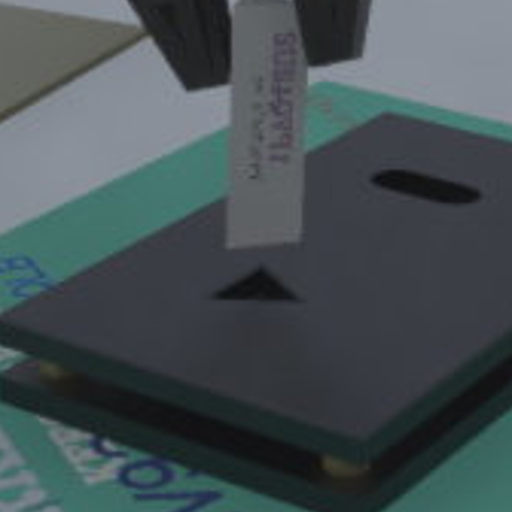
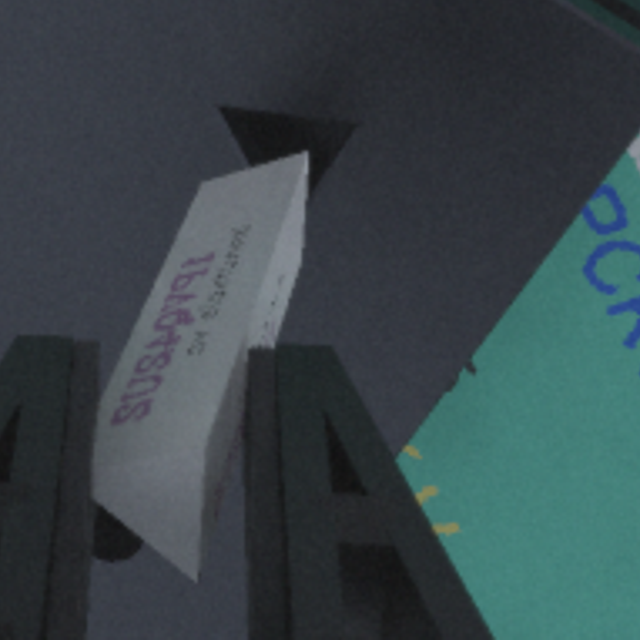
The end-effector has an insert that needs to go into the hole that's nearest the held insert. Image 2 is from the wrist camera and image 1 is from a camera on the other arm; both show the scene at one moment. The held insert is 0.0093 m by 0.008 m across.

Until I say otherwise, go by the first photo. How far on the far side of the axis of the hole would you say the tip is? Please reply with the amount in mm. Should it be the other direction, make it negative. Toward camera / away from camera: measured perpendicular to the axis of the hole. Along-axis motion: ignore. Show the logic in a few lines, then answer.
The first photo: tip at (255, 237), hole at (256, 287)
The second photo: tip at (270, 198), hole at (285, 156)
Let g be the gap along the axis, d the offset away from the first photo's camera, and s the offset to the right in the first photo
s ≈ -0.1 mm
In the first photo it looks 5.9 mm out along the axis: 0.91 g + 0.42 d = 5.9
In the second photo it looks 3.2 mm out along the axis: 0.5 g + 0.79 d + 0.35 s = 3.2
Solving: g = 6.5 mm, d = 0.0 mm
Final answer: 0.0

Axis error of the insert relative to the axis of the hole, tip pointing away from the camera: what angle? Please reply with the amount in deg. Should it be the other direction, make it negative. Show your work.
If it were straight, the insert would be seen about 66° from end-on
It's seen about 71° from end-on
Its rear end leans 71 - 66 = 5° away from the camera, so its tip points toward the camera
Final answer: -5

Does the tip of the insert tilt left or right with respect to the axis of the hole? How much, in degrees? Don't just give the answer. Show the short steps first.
Tip at (255, 237)
20 mm back along its center line: (260, 72)
If it were straight, that would be at (255, 76)
The difference has a component of 5.9 px right
At about 8.82 px/mm, that's 5.9 / 8.82 = 0.7 mm
Its rear end leans asin(0.7 / 20) = 2° that way, so its tip points left
Final answer: left, 2 degrees

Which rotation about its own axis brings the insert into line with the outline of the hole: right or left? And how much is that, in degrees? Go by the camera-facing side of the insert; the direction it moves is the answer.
left, 26 degrees

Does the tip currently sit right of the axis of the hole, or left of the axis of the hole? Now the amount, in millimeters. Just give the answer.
left, 0.1 mm
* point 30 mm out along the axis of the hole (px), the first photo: (255, 47)
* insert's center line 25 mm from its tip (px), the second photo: (173, 453)
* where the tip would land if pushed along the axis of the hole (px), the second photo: (286, 154)
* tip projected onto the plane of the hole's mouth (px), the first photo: (255, 287)

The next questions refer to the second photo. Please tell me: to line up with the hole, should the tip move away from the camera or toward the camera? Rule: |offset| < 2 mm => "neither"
neither

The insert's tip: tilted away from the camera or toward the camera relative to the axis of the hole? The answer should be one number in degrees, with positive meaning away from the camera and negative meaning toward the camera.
-5

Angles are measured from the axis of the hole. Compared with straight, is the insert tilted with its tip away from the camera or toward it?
It's tilted with its tip toward the camera.

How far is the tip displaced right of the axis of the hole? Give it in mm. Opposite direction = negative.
0.0
